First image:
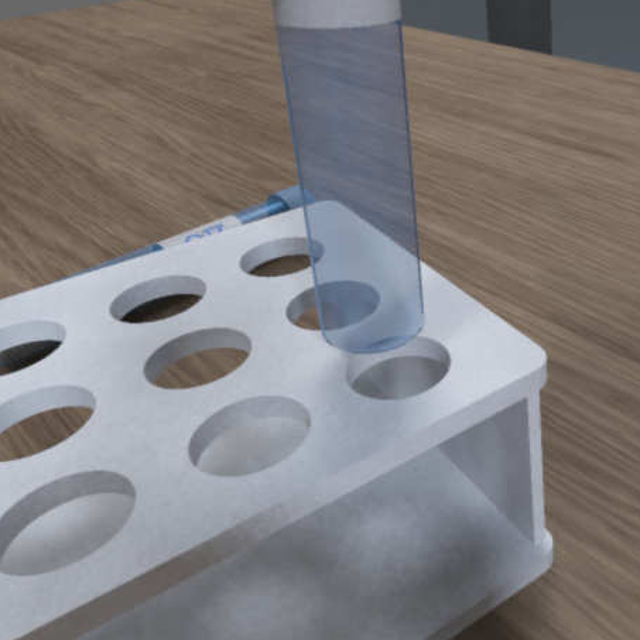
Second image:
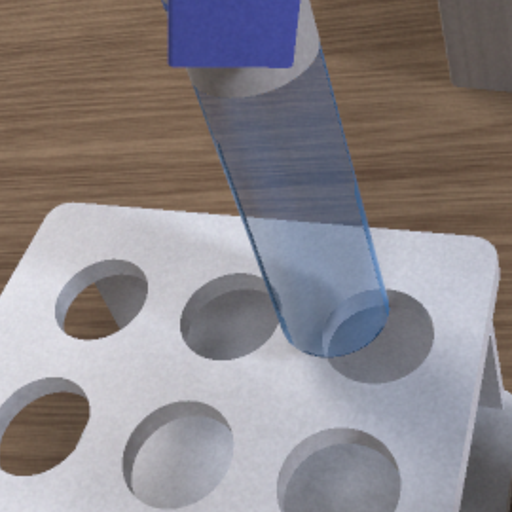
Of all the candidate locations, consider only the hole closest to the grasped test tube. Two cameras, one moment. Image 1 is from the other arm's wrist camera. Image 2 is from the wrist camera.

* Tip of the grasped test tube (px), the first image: [374, 328]
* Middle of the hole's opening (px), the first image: [398, 365]
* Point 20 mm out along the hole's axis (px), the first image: [384, 276]
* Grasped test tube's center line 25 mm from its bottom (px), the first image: [360, 209]
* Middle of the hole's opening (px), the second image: [377, 334]
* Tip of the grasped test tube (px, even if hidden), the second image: [335, 315]
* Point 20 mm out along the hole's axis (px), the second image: [357, 264]
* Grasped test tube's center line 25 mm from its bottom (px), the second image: [303, 216]
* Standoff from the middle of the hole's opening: 0.57 cm
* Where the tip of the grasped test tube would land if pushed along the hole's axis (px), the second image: [341, 334]
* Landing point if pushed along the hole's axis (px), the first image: [378, 352]
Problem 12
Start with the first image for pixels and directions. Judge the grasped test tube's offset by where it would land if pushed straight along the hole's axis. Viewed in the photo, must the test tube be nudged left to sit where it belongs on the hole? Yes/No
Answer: No
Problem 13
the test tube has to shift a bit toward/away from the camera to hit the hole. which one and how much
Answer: toward, 5.5 mm
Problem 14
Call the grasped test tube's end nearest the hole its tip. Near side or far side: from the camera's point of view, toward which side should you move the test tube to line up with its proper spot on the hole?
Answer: Near side
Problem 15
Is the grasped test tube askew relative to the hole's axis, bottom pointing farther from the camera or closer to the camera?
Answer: Closer
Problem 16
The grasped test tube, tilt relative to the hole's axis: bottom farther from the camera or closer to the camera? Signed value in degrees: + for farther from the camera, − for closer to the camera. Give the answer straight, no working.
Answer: -3
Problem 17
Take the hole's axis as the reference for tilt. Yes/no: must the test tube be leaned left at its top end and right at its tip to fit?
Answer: yes
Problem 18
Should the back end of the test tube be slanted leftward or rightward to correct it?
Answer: It should be slanted leftward.
